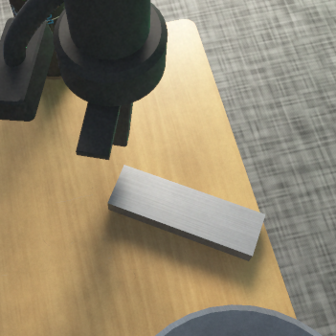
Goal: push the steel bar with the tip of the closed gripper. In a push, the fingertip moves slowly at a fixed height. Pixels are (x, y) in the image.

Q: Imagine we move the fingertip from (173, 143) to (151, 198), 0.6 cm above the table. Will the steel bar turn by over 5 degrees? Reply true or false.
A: true
